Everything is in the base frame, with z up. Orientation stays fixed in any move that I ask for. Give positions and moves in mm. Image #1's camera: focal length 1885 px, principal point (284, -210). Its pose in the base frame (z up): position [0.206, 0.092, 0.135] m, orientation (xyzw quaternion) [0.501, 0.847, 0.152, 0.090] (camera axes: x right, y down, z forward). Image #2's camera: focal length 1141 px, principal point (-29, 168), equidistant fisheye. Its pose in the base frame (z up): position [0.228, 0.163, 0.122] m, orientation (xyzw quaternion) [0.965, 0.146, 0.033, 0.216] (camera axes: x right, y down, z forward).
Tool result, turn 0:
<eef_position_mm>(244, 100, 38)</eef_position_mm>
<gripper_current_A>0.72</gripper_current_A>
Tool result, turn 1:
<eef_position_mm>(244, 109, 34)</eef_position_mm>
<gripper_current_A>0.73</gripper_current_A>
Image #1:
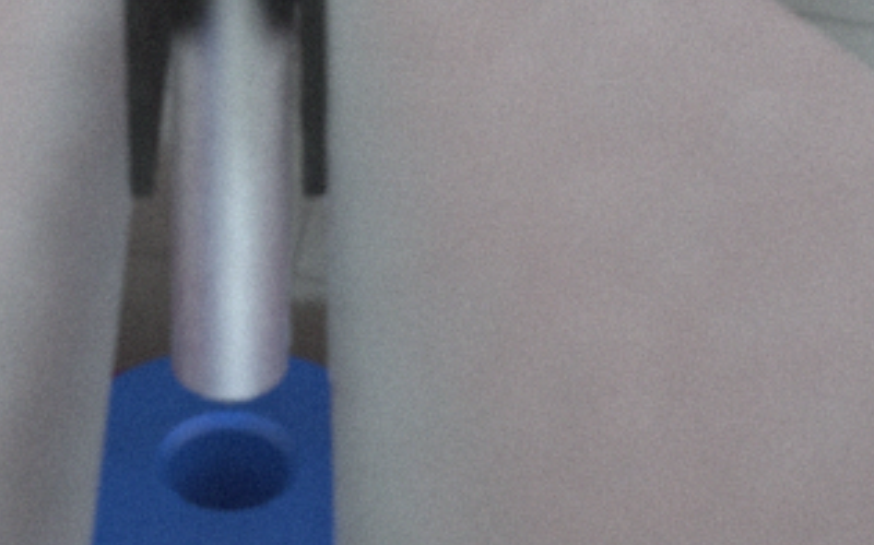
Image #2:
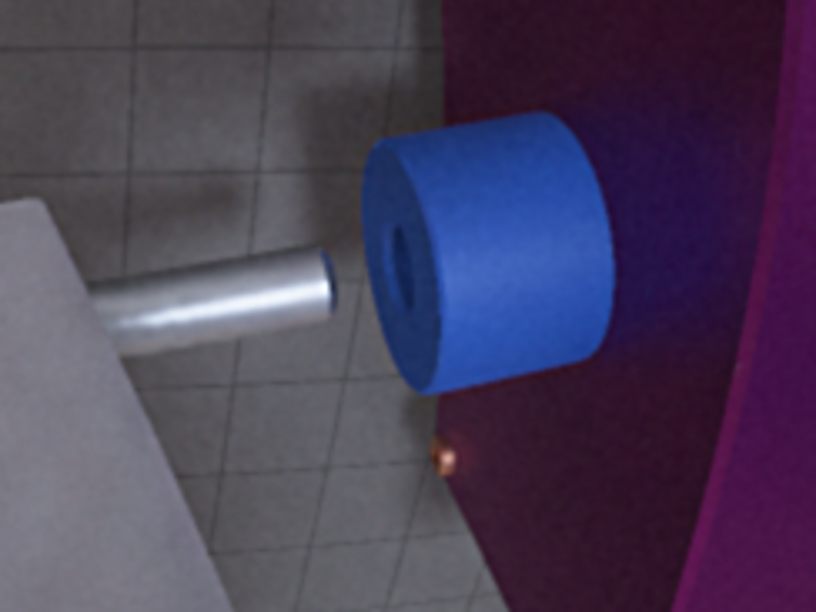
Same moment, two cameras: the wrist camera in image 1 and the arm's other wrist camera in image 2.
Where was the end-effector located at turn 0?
(244, 100, 38)
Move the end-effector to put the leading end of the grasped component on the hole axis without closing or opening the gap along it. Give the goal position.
(244, 109, 34)
